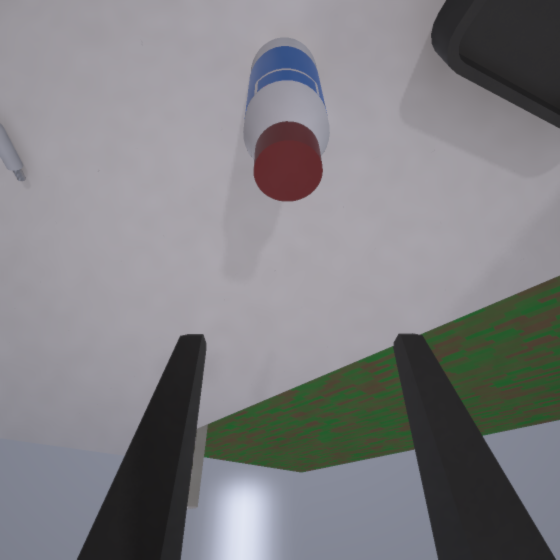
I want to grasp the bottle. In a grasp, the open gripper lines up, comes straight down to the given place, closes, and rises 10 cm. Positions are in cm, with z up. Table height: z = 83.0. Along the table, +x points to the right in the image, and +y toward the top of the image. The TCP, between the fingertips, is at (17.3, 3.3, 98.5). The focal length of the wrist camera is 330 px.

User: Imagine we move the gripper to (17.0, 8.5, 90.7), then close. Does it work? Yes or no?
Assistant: No

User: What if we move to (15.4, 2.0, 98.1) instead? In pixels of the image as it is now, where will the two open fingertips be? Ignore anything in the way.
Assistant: (165, 346) and (340, 345)

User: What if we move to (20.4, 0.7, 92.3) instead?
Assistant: (283, 261) and (413, 262)

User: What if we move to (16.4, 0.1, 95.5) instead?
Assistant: (206, 318) and (348, 317)

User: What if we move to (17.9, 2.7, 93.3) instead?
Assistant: (233, 250) and (381, 250)
